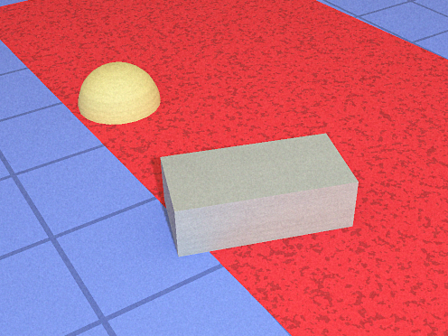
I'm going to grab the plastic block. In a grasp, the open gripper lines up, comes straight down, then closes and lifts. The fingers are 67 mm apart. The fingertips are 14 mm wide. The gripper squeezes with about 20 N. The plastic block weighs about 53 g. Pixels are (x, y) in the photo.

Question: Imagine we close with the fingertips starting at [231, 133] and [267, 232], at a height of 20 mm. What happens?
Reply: It's held firmly, and lifts cleanly.
